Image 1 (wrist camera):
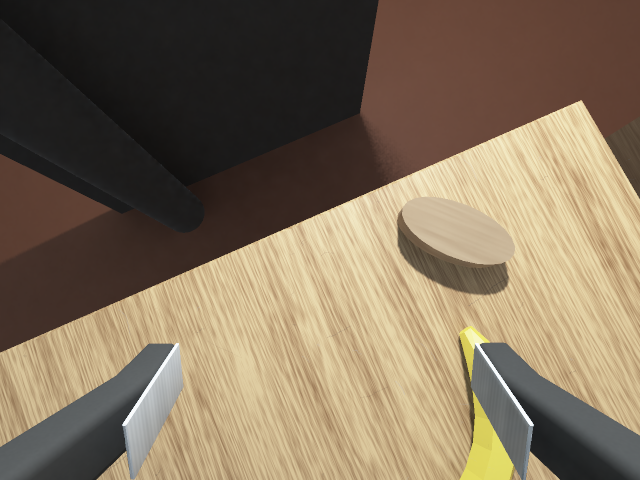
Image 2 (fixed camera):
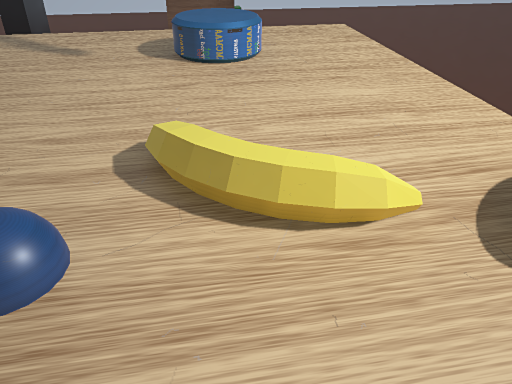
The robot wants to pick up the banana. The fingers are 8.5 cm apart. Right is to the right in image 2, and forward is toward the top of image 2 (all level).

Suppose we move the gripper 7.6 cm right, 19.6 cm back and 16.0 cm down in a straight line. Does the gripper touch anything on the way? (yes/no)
no
